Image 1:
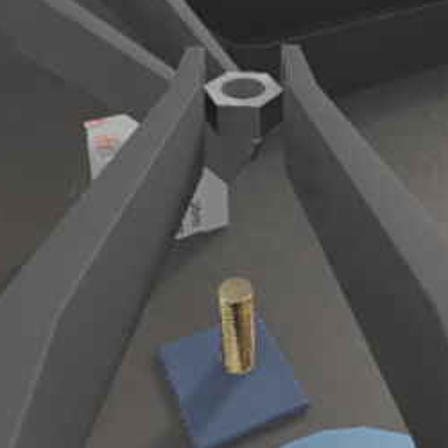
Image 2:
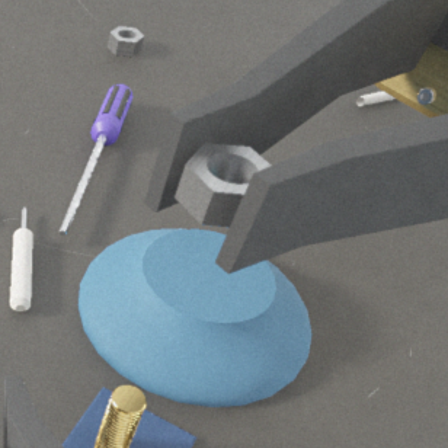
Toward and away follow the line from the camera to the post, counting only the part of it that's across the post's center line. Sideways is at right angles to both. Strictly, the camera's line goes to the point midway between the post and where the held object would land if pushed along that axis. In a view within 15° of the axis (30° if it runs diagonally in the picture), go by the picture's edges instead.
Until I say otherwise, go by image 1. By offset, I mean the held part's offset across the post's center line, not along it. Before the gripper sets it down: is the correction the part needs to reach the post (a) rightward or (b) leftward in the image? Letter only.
b
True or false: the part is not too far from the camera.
True
